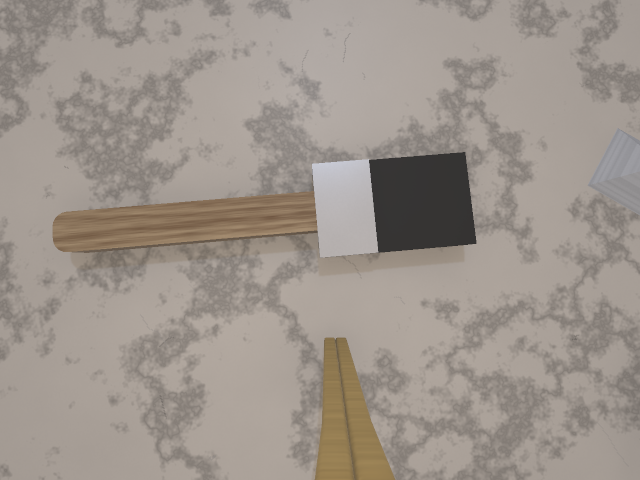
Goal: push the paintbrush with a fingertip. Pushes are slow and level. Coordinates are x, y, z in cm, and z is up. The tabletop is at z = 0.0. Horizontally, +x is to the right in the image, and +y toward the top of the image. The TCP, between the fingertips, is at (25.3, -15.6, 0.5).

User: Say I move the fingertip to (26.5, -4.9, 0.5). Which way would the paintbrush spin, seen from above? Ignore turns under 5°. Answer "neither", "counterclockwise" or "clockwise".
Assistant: counterclockwise

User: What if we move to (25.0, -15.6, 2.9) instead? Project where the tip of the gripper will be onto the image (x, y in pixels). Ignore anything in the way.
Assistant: (332, 366)

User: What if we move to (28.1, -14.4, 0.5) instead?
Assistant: (396, 322)
